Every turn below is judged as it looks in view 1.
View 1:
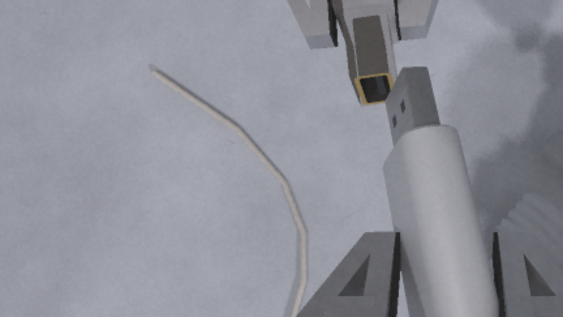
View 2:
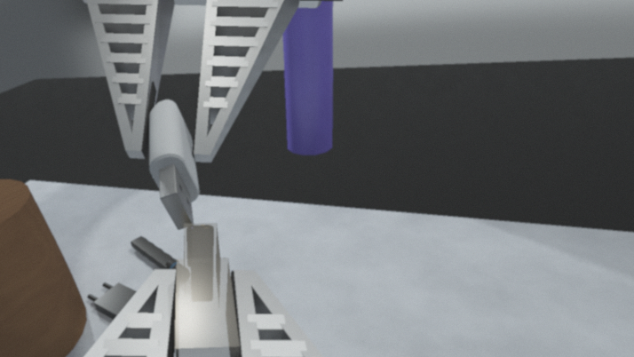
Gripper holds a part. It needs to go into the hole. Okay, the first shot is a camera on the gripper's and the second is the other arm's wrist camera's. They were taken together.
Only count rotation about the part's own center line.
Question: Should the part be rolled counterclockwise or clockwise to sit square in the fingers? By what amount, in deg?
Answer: 19° counterclockwise
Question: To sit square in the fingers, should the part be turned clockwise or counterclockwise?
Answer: counterclockwise
